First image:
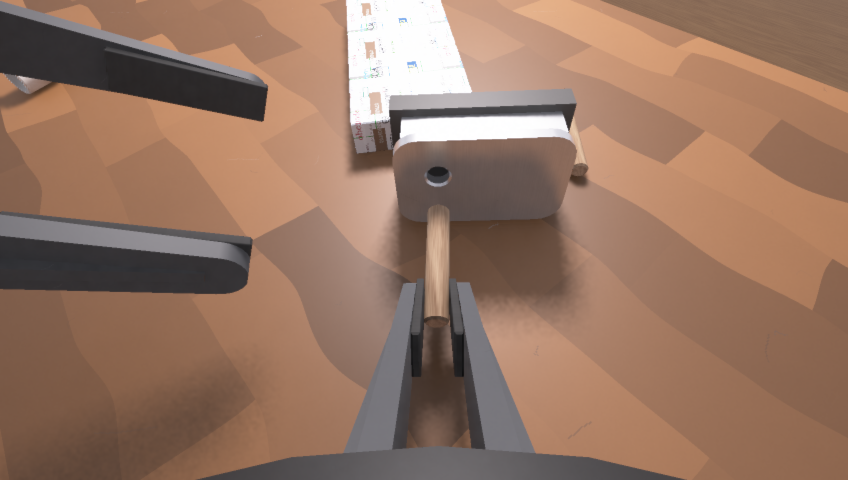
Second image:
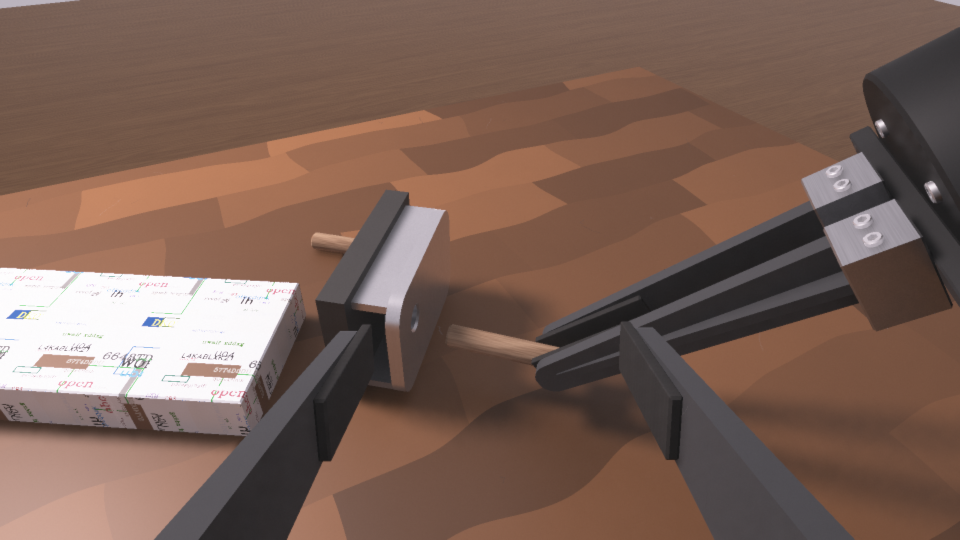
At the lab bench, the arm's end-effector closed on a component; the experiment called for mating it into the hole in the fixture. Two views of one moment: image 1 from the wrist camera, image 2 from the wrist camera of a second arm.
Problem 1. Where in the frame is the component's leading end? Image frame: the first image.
[438, 210]

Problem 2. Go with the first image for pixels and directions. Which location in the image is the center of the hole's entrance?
[438, 176]

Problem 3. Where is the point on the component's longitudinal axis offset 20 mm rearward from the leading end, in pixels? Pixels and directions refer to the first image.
[437, 254]

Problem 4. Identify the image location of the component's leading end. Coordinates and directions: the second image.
[448, 334]

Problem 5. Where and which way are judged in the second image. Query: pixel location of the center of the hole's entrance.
[415, 317]

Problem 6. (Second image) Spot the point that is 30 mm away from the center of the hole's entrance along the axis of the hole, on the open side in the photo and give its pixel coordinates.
[499, 330]

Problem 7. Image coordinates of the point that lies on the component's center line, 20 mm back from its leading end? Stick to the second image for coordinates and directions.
[503, 347]

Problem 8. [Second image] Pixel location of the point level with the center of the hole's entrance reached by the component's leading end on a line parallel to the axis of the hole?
[416, 330]

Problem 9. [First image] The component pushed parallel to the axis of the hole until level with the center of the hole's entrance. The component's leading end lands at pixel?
[438, 187]

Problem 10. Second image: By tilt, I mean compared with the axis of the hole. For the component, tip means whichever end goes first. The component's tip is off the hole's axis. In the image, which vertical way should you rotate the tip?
Down

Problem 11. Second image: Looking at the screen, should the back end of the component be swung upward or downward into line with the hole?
upward

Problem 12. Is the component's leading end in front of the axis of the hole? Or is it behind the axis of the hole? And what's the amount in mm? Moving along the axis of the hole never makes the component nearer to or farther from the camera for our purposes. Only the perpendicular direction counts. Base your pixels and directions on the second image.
Behind, 4 mm

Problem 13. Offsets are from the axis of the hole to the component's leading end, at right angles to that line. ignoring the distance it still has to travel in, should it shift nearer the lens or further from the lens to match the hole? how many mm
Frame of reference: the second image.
nearer the lens, 4 mm
